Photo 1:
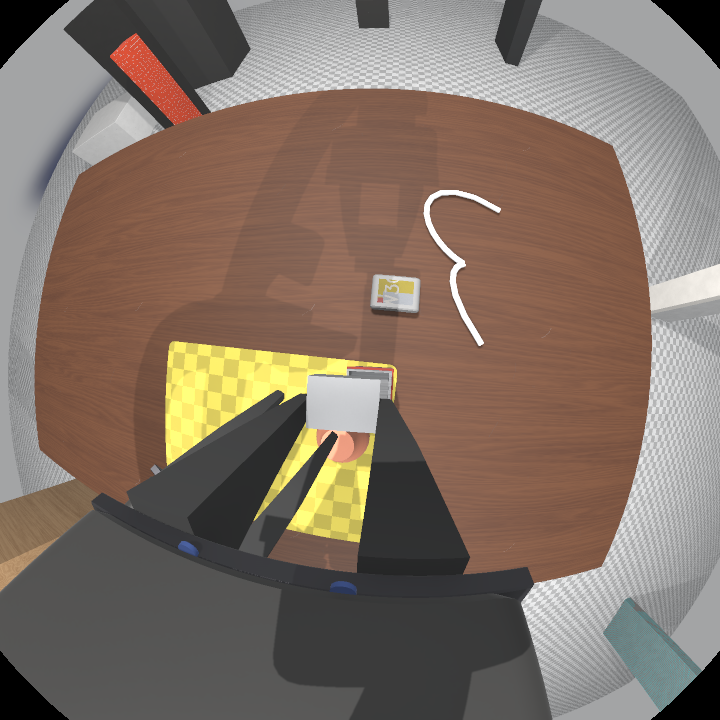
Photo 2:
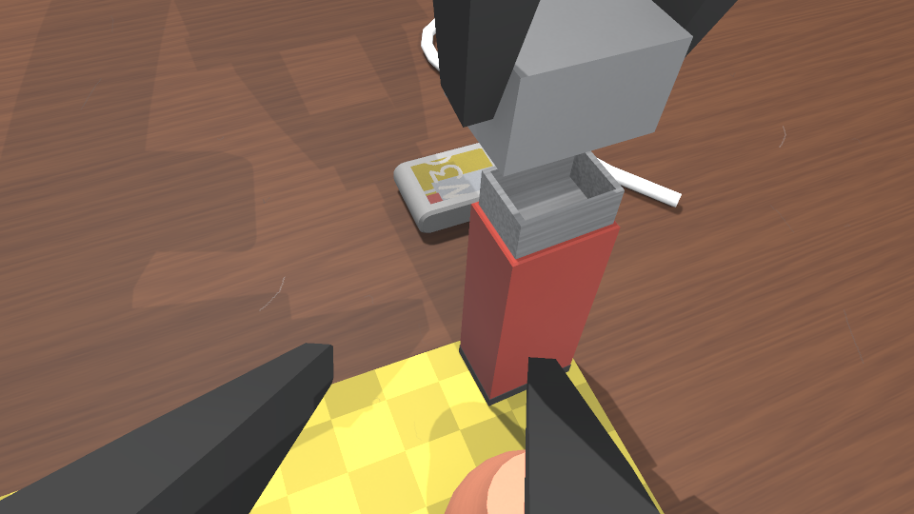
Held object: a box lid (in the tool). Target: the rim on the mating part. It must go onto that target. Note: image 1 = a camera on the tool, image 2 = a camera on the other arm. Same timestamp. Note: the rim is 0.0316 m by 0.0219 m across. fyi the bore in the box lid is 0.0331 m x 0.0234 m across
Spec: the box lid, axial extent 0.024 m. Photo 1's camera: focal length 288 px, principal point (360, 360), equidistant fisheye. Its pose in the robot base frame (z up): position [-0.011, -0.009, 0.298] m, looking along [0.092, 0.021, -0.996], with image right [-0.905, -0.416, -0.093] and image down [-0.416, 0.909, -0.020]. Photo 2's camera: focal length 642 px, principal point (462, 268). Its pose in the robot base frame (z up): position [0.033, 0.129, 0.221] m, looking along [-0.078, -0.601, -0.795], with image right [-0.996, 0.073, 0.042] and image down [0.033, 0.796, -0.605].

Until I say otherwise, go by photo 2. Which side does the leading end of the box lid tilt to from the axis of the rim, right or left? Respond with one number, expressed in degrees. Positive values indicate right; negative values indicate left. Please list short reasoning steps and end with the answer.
Leading end at (548, 113)
20 mm back along its center line: (566, 32)
If it were straight, that would be at (563, 32)
The difference has a component of 3.4 px right
At about 5.15 px/mm, that's 3.4 / 5.15 = 0.7 mm
Its rear end leans asin(0.7 / 20) = 2° that way, so its leading end points left
=> -2

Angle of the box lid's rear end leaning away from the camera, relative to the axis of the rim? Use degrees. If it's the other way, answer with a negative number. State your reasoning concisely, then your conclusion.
Leading end at (548, 113)
20 mm back along its center line: (566, 32)
If it were straight, that would be at (563, 32)
The difference has a component of 0.6 px away from the camera
At about 2.89 px/mm, that's 0.6 / 2.89 = 0.2 mm
Its rear end leans asin(0.2 / 20) = 1° that way, so its leading end points towards the camera
=> 1

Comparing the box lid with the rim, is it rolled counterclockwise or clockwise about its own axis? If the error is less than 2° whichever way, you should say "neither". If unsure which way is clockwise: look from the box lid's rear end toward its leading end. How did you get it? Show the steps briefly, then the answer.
Across its leading end, its midline runs from (472, 134) to (618, 95)
Matched to the rim, that would run from (472, 134) to (618, 95)
So it's rolled about 0°
=> neither

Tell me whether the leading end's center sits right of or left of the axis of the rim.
left

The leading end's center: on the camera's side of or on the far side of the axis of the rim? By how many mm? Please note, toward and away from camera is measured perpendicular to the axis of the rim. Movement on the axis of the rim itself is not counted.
camera's side, 11.4 mm

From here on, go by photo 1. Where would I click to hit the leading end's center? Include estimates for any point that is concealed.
(347, 398)

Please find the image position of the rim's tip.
(368, 385)

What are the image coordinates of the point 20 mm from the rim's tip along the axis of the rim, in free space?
(366, 388)

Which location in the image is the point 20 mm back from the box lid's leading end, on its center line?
(343, 403)

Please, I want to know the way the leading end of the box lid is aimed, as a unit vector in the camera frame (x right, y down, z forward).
[0.06, 0.01, 1.00]

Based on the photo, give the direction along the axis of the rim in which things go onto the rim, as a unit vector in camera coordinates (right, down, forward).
[0.09, 0.02, 1.00]

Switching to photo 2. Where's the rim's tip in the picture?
(552, 180)

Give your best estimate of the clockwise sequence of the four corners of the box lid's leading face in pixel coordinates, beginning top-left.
(444, 94), (585, 60), (654, 133), (503, 177)

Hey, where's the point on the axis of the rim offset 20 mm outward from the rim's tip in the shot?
(565, 121)

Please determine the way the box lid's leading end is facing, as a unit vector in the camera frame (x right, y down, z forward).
[-0.08, 0.61, 0.79]

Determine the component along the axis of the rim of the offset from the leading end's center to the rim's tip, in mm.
30.3 mm

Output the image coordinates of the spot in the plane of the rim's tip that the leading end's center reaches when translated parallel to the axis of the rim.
(530, 207)

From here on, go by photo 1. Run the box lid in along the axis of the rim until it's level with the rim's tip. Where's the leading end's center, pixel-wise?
(352, 393)

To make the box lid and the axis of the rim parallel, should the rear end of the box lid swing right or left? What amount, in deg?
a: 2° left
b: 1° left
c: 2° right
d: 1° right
a

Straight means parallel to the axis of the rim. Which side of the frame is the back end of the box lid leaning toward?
Right

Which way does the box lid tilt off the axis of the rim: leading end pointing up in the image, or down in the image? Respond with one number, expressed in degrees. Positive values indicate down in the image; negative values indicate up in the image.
-1
